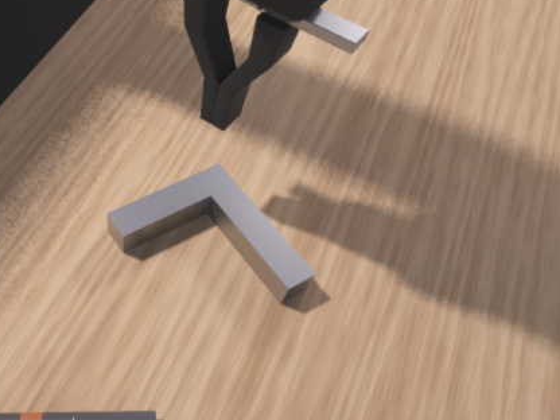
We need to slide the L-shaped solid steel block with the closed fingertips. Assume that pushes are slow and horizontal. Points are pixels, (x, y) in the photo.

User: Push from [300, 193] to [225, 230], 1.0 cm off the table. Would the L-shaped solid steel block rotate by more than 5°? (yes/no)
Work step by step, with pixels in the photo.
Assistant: In the photo, it goes mostly left.
The center of mass is at [212, 223].
The push's line passes below the center of mass.
Pushing left, below the center of mass, turns it clockwise.
Answer: yes
